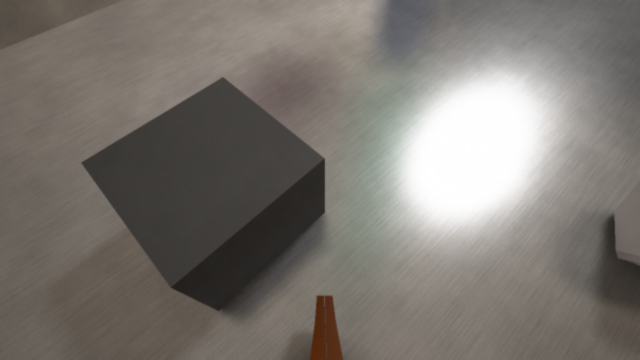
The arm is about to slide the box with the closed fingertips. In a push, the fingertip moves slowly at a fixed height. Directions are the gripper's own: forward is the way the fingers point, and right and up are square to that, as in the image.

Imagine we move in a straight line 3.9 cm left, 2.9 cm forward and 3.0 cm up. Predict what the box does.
It slides along with almost no turn.
